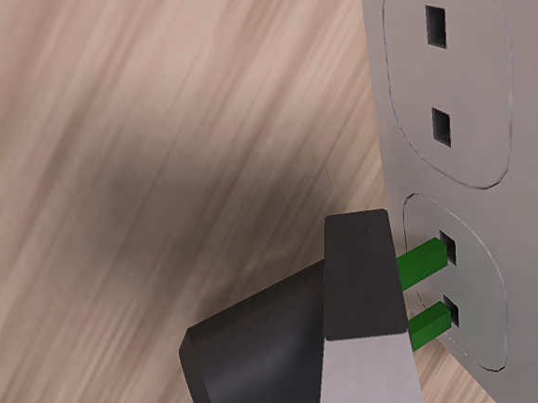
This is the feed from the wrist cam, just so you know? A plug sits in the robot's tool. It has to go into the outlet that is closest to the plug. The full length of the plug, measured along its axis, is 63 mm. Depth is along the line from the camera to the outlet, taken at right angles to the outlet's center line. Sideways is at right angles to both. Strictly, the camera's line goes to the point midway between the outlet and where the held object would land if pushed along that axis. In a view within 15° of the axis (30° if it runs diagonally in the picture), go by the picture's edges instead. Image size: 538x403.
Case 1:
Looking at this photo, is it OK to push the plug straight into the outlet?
Yes. It's lined up and straight, so guide it straight in.

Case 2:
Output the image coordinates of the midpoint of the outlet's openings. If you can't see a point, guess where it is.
[449, 280]

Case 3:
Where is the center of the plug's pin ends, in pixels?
[445, 283]

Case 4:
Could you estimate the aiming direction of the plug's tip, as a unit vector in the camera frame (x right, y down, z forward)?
[0.87, -0.34, 0.35]

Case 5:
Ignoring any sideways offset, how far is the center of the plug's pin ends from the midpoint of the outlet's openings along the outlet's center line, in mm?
1 mm

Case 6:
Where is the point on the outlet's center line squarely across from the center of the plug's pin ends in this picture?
[445, 283]

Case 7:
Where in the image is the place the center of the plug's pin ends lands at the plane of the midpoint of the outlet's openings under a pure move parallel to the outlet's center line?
[449, 280]
